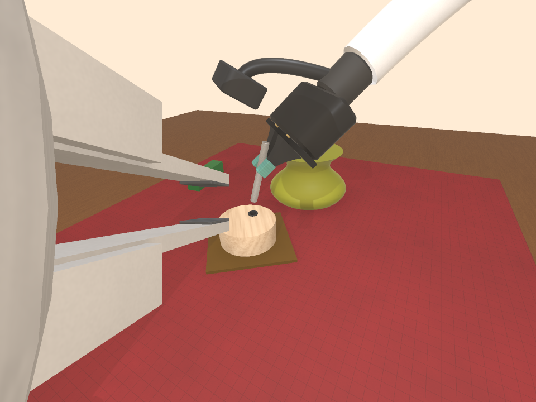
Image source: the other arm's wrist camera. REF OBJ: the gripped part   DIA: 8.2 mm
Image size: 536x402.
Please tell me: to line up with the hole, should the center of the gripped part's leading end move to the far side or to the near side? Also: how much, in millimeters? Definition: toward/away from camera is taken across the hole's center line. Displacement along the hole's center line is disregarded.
Unclear from this view: somewhere between 5.0 mm to the near side and 5.0 mm to the far side. A closer look or another angle would help.
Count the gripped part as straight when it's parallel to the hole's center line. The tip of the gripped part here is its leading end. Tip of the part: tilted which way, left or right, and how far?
14° to the left
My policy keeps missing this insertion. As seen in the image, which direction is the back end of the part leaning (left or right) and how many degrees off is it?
Right, 14 degrees
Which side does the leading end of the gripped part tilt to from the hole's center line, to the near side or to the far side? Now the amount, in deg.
far side, 2°
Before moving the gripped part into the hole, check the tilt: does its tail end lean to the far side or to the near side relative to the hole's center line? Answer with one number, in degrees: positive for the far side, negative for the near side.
-2
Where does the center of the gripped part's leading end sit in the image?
(253, 200)
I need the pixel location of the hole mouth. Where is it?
(252, 213)
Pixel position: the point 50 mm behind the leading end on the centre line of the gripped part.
(261, 163)
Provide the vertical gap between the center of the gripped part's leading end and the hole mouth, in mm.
15.5 mm
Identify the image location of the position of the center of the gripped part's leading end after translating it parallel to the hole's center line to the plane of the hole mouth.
(254, 211)
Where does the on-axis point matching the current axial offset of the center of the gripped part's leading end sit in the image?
(252, 202)
